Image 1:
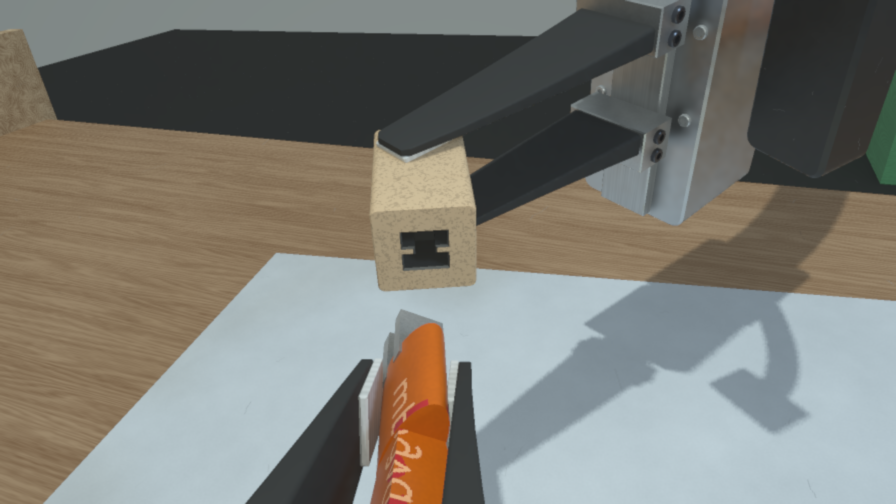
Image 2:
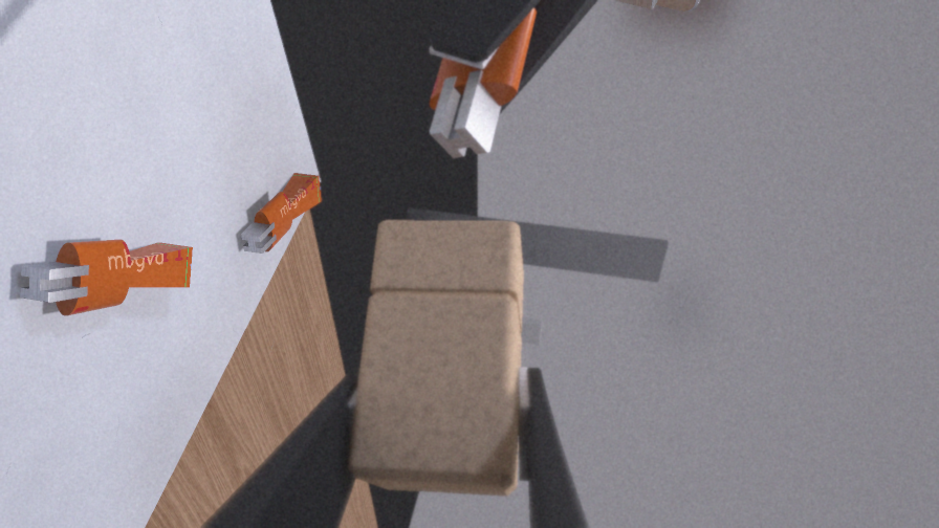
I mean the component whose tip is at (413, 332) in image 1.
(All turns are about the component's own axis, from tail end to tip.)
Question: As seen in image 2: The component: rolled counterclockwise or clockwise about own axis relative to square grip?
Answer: Counterclockwise
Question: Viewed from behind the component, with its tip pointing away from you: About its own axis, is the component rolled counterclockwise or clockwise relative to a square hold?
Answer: Clockwise
